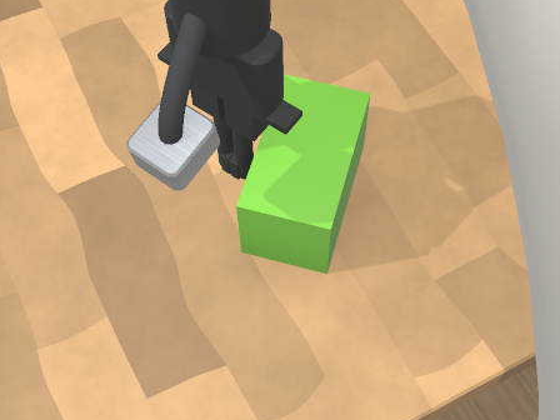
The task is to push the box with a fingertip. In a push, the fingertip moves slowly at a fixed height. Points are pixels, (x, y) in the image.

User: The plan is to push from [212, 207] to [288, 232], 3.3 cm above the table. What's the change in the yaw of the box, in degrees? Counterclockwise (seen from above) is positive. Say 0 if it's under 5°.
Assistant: 32
